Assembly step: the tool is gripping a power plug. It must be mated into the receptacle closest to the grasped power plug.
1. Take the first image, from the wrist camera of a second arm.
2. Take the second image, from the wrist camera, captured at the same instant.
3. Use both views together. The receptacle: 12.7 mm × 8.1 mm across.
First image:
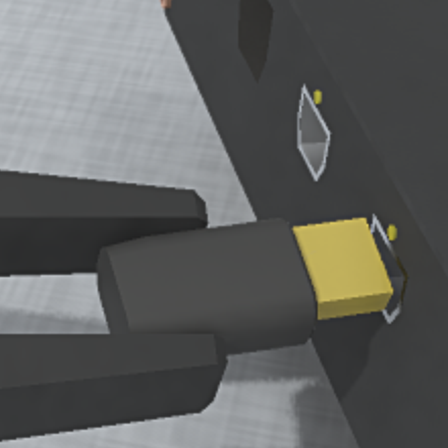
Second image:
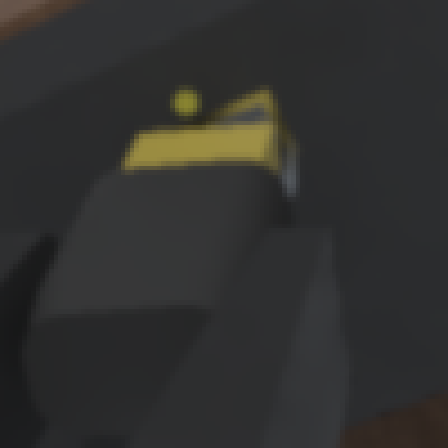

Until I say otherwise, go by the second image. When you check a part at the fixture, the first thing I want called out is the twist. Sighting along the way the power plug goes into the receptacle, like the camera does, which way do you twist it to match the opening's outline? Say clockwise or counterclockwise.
counterclockwise

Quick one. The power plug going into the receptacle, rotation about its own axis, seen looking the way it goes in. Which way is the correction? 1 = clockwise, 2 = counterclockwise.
2

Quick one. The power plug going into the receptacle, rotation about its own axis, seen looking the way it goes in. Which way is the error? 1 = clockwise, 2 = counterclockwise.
1

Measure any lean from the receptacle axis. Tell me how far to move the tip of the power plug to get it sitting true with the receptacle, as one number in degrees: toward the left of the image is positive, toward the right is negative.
-5°

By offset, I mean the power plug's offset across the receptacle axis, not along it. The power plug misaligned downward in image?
No

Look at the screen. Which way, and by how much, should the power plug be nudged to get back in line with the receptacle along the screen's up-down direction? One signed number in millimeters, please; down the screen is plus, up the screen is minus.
+0.8 mm

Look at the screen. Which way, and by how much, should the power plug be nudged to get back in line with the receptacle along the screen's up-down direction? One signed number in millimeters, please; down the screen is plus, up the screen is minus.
+0.8 mm
